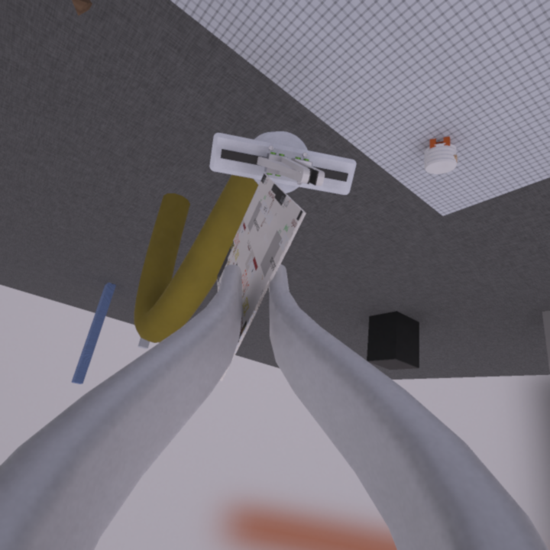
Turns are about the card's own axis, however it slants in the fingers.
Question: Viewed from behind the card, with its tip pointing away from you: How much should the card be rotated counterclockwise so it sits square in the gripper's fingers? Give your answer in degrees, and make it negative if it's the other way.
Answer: 26
